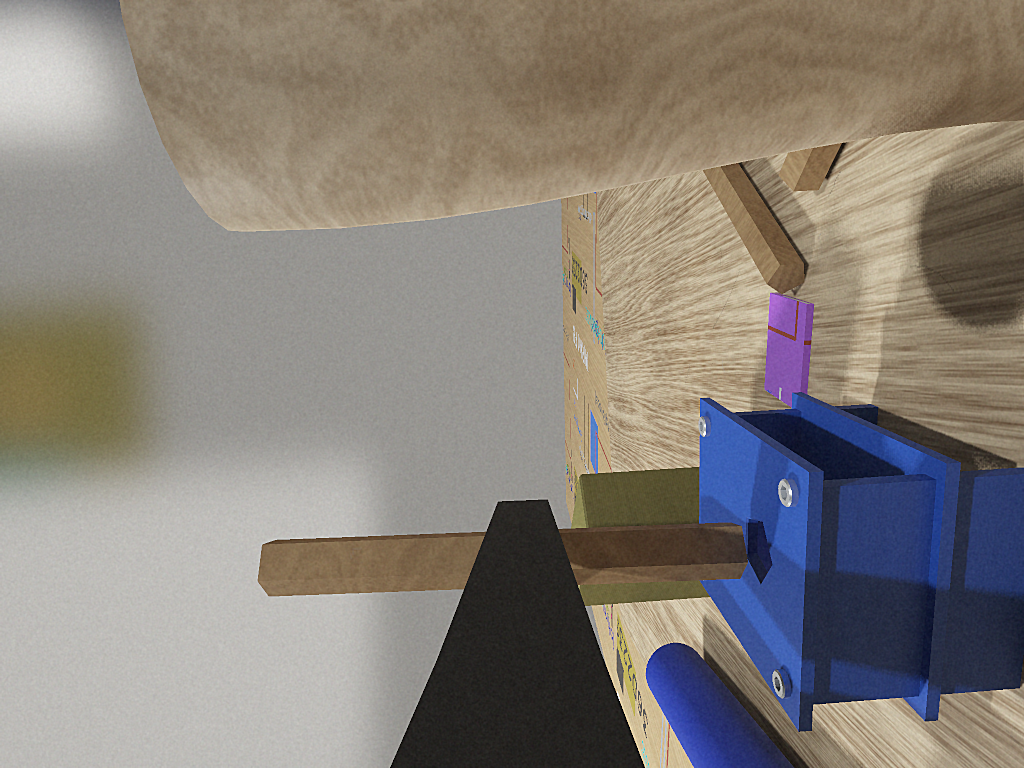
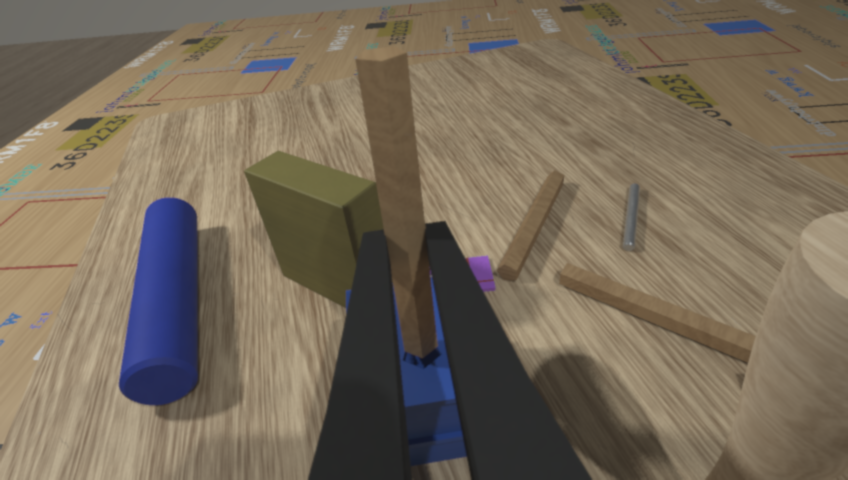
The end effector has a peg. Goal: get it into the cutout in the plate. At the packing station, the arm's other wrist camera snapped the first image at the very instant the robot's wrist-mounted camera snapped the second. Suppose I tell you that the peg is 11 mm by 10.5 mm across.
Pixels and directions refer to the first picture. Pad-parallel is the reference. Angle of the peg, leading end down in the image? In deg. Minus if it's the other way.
0
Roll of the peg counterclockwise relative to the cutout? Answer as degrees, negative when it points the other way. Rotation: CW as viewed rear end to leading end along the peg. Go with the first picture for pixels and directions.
0
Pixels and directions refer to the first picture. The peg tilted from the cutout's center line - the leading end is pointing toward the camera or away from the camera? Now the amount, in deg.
2 deg toward
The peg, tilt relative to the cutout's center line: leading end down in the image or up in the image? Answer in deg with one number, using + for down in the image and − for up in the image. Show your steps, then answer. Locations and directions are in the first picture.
Leading end at (737, 548)
50 mm back along its center line: (482, 558)
If it were straight, that would be at (482, 566)
The difference has a component of 8.0 px up in the image
At about 5.34 px/mm, that's 8.0 / 5.34 = 1.5 mm
Its rear end leans asin(1.5 / 50) = 2° that way, so its leading end points down in the image
So: 2
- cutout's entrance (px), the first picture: (757, 547)
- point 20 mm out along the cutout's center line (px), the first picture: (655, 554)
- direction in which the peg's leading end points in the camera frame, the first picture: [1.00, -0.04, -0.01]
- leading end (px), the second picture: (420, 344)
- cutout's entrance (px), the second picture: (421, 352)
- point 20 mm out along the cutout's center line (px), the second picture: (415, 311)
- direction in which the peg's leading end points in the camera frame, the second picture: [0.09, 0.80, 0.59]
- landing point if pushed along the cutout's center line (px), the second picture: (421, 351)
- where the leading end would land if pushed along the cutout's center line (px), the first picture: (756, 547)
